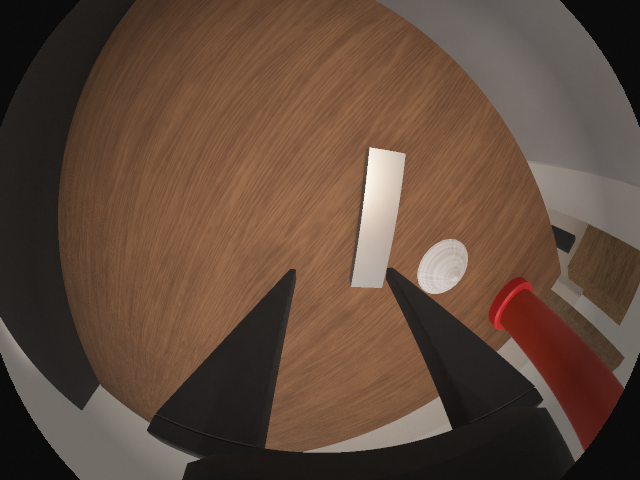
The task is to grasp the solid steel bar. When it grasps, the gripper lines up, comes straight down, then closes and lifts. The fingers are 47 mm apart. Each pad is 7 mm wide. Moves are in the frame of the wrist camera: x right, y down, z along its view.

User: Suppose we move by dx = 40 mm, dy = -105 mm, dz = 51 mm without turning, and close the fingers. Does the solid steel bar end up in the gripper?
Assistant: No.

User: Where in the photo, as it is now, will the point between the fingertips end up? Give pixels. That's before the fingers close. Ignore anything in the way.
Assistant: (381, 135)

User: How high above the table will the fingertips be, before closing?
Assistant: 8 mm
